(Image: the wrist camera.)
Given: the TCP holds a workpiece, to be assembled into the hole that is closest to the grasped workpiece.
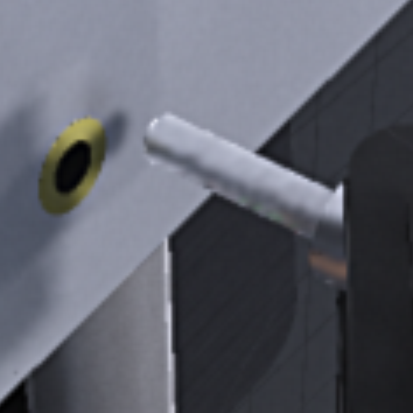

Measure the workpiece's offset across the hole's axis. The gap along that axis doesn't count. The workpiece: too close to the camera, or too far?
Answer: Too far

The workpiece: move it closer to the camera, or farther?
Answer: Closer

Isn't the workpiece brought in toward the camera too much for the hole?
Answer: No

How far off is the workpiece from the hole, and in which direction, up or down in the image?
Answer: 5 mm up
